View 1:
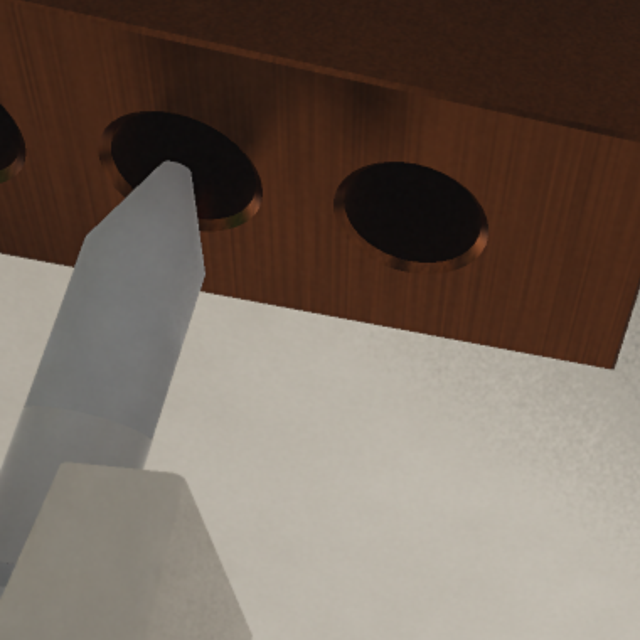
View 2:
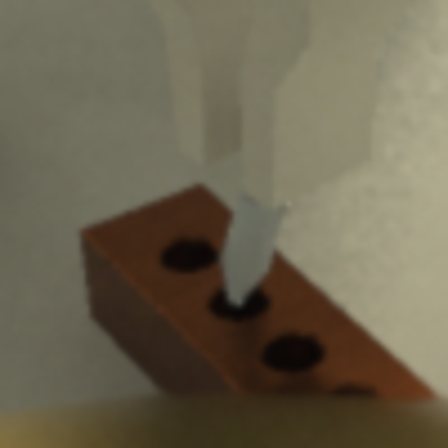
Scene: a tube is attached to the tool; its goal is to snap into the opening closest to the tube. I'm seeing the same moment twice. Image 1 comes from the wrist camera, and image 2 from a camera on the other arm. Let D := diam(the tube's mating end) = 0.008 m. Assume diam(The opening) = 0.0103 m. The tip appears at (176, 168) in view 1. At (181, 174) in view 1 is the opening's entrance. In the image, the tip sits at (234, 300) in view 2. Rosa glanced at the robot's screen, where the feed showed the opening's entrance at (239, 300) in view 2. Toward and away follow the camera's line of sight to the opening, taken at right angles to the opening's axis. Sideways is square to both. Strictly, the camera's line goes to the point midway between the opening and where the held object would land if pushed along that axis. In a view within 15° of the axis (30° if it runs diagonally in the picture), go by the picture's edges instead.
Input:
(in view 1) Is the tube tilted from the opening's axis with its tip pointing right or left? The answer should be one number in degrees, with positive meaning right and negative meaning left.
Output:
-6
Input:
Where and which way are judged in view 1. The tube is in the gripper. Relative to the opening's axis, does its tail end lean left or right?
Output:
Right
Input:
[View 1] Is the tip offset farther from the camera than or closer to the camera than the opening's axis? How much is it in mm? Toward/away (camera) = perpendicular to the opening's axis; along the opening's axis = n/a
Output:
0.9 mm closer
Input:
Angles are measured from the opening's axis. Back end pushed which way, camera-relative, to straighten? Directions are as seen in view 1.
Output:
Toward the camera.
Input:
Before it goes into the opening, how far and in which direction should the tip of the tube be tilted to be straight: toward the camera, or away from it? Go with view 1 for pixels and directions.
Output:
19° away from the camera
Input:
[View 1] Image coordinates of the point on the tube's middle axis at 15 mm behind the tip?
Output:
(110, 361)
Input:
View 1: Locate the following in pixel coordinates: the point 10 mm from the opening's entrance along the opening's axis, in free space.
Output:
(134, 273)
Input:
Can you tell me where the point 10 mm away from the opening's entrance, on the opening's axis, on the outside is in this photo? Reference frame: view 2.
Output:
(235, 252)
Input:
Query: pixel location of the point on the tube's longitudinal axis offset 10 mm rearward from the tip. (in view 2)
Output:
(249, 249)
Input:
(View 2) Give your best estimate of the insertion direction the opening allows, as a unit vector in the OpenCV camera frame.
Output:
[0.06, 0.77, 0.63]
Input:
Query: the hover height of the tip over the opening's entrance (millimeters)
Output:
0.5
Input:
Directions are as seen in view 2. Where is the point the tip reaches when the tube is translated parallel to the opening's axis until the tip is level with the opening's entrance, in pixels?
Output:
(234, 302)
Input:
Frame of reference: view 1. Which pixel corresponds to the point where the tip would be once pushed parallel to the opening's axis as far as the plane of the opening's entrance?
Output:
(178, 164)
